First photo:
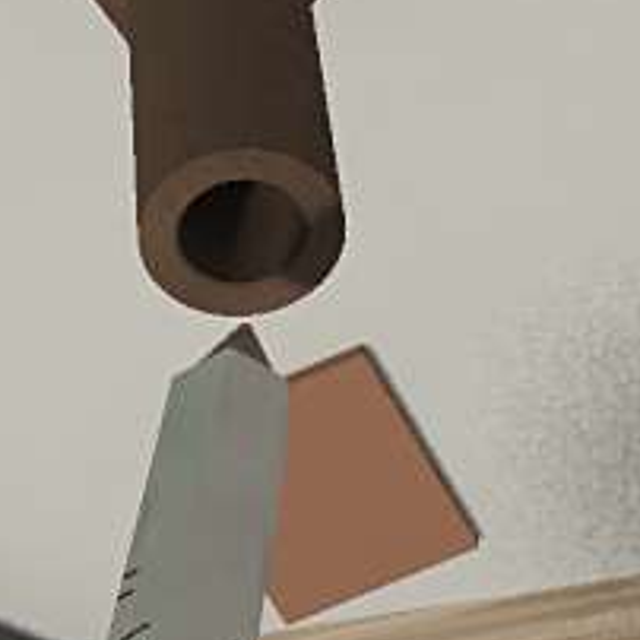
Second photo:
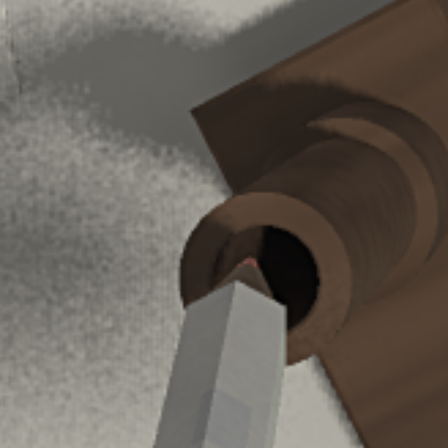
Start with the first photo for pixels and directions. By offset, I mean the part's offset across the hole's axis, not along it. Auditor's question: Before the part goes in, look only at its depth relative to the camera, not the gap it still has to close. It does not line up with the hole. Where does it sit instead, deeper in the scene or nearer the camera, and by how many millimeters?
Deeper in the scene, 2.7 mm
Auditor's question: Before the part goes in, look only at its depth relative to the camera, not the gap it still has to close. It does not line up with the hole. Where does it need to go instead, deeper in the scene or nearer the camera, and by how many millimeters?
Nearer the camera, 2.7 mm
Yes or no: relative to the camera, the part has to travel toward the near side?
Yes
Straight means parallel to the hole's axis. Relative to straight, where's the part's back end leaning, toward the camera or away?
It's leaning toward the camera.
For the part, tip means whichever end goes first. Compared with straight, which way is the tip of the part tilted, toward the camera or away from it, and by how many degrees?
Away from the camera, 15°
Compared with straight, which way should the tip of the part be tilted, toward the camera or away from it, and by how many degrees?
Toward the camera, 15°
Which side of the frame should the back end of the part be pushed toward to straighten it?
Right
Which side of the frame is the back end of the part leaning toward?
Left
